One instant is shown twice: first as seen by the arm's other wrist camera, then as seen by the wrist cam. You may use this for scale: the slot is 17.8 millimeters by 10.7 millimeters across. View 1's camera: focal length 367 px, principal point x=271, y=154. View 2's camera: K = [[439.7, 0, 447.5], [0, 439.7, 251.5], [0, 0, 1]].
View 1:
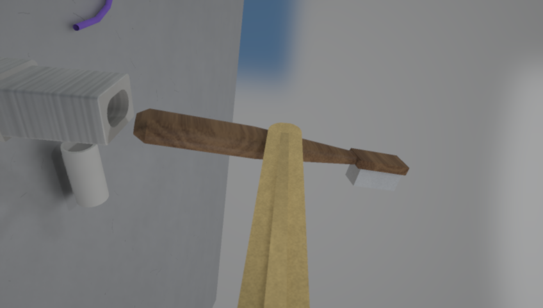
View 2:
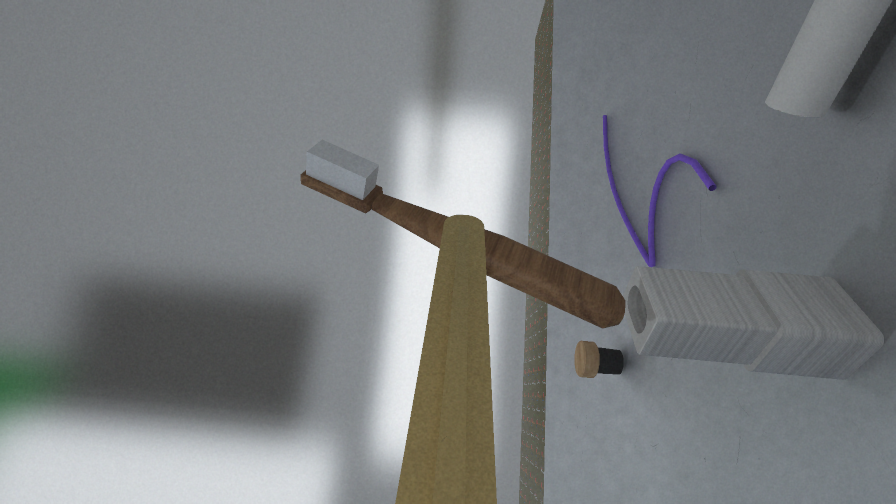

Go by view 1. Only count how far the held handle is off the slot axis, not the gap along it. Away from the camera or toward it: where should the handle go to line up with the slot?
Away from it
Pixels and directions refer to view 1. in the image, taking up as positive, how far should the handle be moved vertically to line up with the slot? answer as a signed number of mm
+5 mm
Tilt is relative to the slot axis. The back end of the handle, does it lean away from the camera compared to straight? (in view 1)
Yes
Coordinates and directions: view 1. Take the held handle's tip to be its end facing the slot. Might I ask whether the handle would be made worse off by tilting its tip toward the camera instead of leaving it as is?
Yes
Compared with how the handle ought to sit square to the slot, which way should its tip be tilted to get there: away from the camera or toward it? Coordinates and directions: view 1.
Away from the camera
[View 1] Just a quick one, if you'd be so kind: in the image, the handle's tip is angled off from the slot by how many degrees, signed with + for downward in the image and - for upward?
-4°
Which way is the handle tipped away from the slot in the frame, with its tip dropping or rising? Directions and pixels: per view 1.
rising
